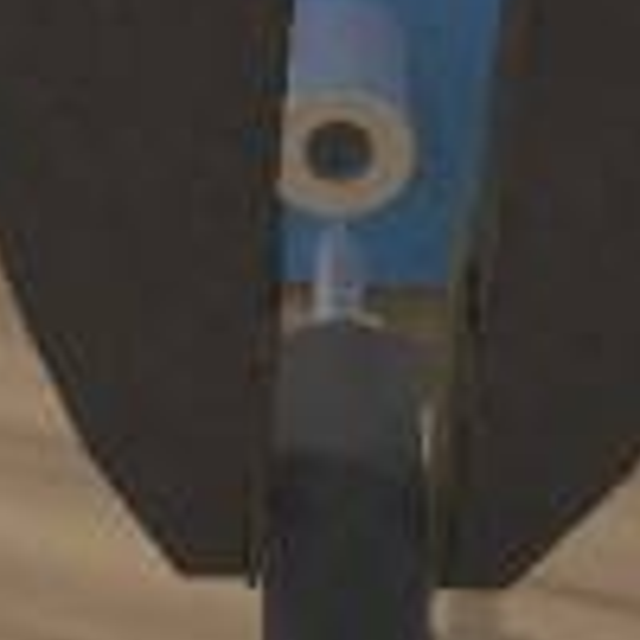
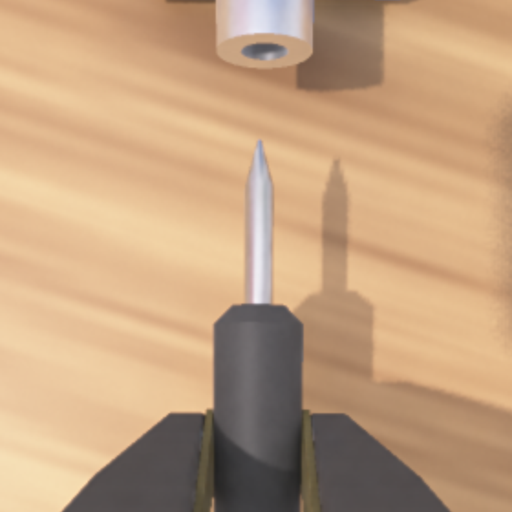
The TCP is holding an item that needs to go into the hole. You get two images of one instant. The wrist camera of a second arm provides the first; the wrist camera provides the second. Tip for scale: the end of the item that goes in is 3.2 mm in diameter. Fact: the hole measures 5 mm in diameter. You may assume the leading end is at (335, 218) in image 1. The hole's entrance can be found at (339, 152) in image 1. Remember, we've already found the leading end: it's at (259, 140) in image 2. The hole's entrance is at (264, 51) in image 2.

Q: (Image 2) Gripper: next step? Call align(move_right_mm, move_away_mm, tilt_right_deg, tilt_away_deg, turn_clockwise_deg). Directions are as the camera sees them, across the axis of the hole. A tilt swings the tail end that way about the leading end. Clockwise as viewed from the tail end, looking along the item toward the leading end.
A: align(0.5, 0.6, 0, 0, 0)
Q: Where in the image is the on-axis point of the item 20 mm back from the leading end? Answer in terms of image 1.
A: (340, 392)
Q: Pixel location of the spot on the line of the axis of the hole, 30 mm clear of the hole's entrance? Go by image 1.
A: (348, 408)
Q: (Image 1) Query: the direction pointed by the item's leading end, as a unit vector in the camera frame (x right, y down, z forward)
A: [0.02, -0.43, 0.90]
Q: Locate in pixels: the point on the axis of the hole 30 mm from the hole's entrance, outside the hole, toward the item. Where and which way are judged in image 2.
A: (263, 338)
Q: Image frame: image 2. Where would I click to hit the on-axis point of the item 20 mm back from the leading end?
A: (258, 330)
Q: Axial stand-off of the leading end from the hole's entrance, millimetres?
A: 9 mm
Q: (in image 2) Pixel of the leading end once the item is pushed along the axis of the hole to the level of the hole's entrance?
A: (260, 49)
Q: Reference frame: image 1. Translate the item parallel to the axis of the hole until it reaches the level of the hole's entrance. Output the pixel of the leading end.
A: (332, 145)
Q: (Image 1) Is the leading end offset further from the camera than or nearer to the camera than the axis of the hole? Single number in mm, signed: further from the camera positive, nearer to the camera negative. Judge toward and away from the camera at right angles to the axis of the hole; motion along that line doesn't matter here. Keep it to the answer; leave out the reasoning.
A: -1
